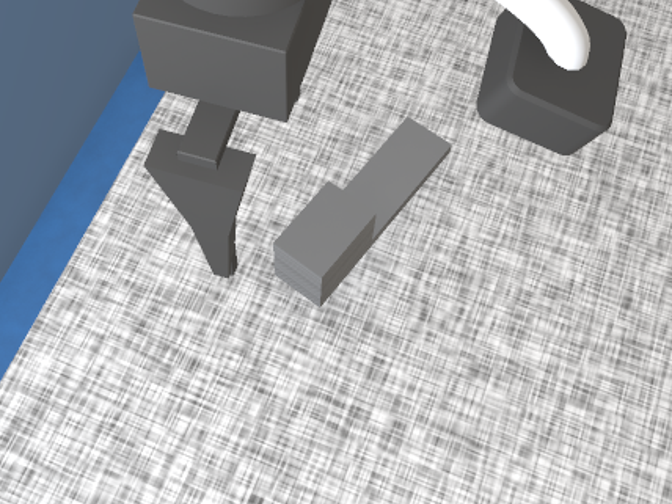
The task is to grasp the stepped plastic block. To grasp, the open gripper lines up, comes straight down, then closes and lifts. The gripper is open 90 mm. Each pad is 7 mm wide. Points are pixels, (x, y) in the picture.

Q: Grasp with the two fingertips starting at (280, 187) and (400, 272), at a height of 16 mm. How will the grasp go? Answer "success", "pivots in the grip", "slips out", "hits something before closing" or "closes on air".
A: success
